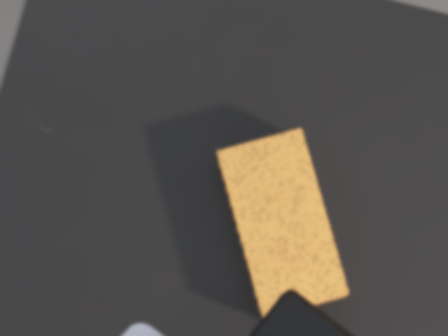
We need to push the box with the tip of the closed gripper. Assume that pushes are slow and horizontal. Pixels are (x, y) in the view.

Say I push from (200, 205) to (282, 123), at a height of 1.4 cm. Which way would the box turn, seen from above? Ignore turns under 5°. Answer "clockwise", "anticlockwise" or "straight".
clockwise
